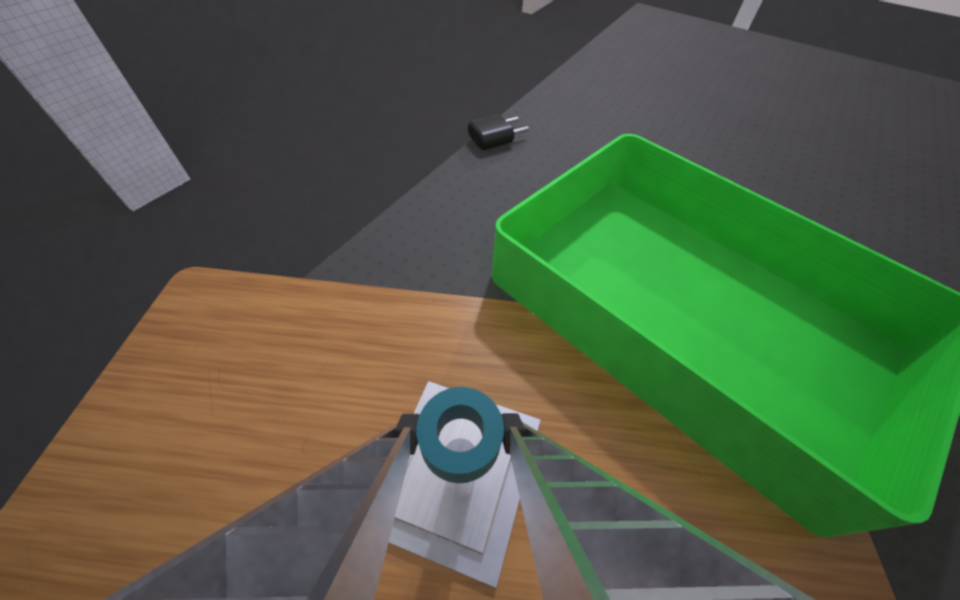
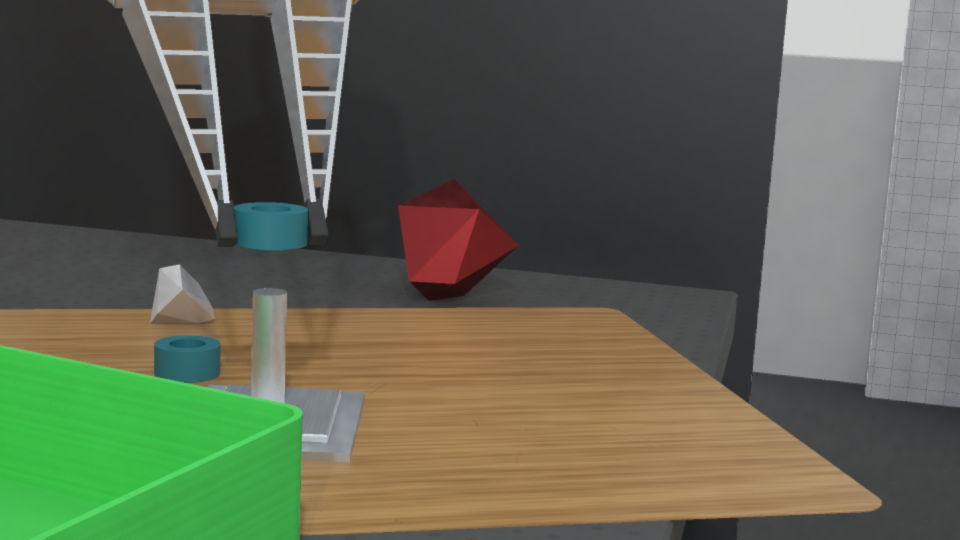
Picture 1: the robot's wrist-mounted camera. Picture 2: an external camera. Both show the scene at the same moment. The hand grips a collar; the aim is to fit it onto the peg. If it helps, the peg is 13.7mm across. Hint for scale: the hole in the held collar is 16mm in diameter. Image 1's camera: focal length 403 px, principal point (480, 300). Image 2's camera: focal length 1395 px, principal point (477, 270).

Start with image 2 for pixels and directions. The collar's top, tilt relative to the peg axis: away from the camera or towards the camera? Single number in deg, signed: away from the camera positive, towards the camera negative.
0

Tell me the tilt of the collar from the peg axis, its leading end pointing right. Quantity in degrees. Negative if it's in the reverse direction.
0

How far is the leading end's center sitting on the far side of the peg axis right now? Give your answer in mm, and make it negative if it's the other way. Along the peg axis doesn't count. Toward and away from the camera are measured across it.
0.1
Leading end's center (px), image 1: (460, 440)
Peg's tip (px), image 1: (460, 455)
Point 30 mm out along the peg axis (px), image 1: (459, 430)
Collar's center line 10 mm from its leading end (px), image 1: (460, 431)
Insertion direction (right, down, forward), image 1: [-0.03, 0.59, 0.81]
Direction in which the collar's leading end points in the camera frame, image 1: [-0.03, 0.59, 0.81]
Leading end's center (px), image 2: (270, 243)
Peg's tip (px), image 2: (270, 291)
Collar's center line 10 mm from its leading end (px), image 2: (270, 218)
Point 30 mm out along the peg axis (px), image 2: (271, 218)
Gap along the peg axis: 19.8 mm
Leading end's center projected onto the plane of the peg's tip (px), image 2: (269, 291)
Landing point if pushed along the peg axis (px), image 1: (460, 455)
